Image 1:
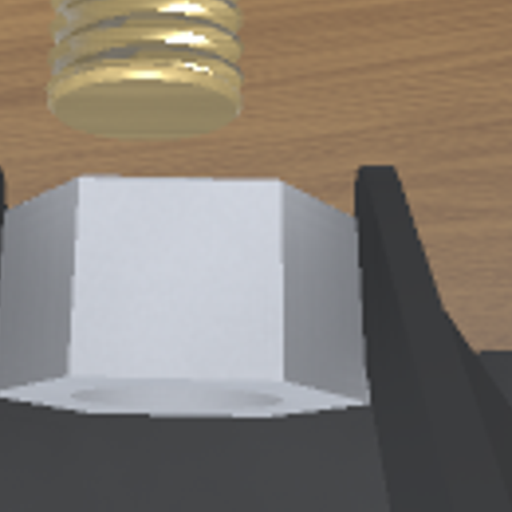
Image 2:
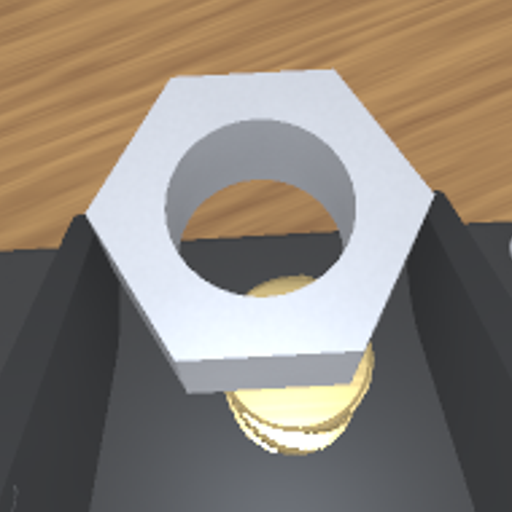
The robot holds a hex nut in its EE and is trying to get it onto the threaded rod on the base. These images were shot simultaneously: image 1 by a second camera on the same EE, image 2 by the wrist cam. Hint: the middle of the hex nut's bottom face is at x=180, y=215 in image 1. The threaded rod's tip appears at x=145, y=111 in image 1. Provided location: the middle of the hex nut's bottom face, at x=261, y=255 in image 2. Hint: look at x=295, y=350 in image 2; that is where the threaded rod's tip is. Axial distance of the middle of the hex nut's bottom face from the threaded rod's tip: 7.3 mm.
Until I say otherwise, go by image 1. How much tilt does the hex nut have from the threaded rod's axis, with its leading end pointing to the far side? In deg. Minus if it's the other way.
-3

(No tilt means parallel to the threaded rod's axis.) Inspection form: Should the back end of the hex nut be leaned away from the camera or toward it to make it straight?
The back end should be leaned 3° toward the camera.

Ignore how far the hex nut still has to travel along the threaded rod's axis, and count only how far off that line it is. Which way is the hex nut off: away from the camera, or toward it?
away
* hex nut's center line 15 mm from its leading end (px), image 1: x=177, y=376
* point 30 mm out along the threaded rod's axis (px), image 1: x=138, y=450
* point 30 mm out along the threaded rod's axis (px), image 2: x=299, y=293
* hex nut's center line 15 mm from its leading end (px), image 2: x=260, y=210
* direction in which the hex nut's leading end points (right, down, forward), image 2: [0.01, 0.46, 0.89]
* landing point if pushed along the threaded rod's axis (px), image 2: x=262, y=270
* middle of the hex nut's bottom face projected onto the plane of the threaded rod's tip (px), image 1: x=180, y=144
